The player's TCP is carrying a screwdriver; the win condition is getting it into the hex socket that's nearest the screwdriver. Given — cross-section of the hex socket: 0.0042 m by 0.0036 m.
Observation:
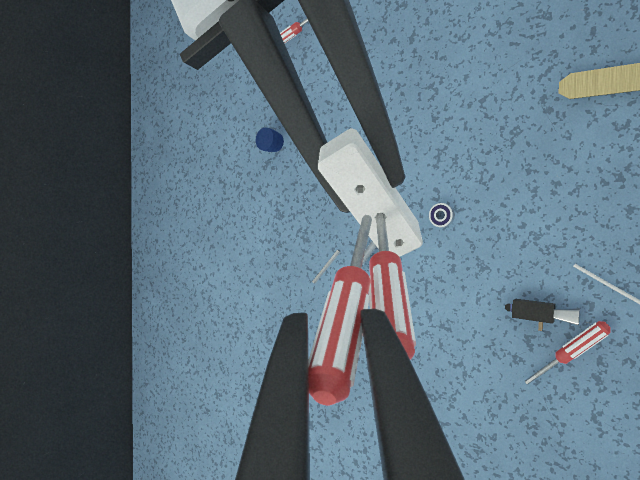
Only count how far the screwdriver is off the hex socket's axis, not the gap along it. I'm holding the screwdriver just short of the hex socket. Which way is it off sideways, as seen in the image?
Right.

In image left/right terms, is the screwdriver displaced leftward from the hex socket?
No

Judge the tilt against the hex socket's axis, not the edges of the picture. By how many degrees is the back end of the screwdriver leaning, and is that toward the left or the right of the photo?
9°, toward the left.

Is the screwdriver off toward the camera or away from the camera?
away from the camera

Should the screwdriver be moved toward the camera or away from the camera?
toward the camera

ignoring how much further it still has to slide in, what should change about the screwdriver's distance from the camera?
make it closer
